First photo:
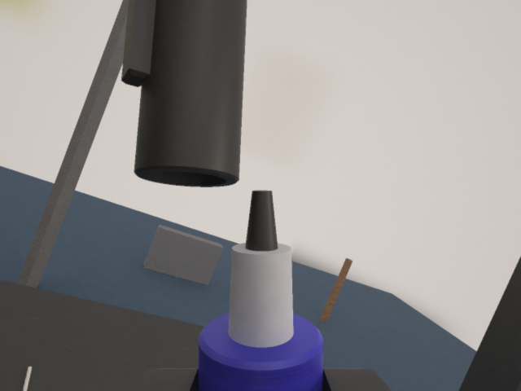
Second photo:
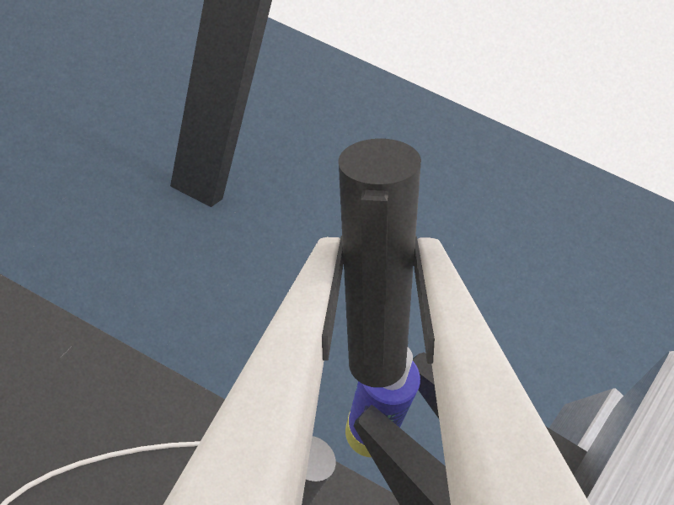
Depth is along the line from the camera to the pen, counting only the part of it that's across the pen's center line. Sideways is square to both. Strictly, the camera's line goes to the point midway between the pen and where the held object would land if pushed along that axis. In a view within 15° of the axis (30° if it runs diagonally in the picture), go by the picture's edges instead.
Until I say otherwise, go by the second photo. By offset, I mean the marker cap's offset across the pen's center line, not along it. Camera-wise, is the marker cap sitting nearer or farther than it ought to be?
nearer
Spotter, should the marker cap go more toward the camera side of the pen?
No
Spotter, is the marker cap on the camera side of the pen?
Yes
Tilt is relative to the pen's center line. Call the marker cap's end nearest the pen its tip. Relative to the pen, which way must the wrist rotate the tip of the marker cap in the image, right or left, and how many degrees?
Left, 9.7 degrees
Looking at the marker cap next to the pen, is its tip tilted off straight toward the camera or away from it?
Its tip is tilted off toward the camera.
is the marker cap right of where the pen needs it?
no
